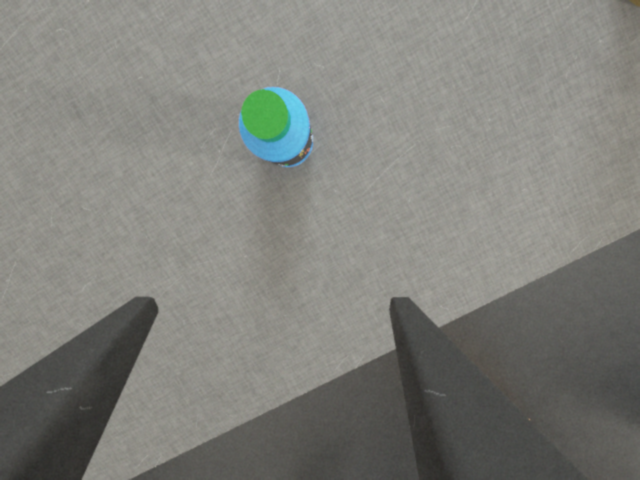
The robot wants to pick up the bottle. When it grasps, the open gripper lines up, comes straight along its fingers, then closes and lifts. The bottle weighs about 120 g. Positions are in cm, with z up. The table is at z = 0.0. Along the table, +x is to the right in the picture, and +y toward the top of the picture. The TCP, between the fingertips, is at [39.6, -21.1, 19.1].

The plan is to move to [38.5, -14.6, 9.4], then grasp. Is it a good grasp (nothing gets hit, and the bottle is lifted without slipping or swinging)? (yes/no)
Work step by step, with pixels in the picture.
Open fingertips: [210, 151] and [344, 150]
Their height above the table: 9.4 cm
Way in: clear.
Between the pads: nothing. They close 0.2 cm to the side of it.
Answer: no

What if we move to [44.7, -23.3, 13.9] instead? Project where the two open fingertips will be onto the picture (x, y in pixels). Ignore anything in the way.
[302, 305] and [460, 306]

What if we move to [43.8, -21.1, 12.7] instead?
[287, 261] and [439, 261]

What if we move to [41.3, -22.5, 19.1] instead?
[204, 339] and [434, 339]

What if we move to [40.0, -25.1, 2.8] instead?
[261, 276] and [355, 276]
